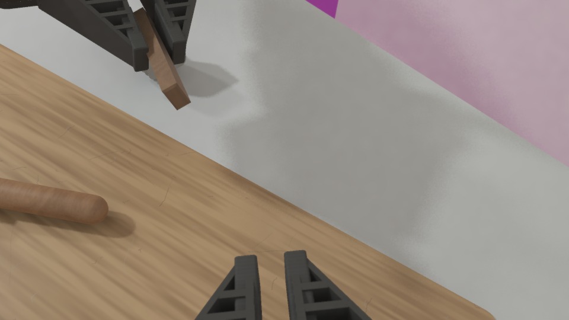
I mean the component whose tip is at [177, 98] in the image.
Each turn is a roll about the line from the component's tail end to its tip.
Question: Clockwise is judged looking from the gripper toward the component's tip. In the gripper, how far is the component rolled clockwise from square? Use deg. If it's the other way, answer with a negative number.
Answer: 27
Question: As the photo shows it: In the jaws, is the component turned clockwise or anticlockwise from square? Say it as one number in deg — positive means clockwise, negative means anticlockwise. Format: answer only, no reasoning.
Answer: -27
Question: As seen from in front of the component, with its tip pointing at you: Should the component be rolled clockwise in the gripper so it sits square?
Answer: yes
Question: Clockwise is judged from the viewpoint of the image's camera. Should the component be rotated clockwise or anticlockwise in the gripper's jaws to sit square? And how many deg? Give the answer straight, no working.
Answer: 27° clockwise
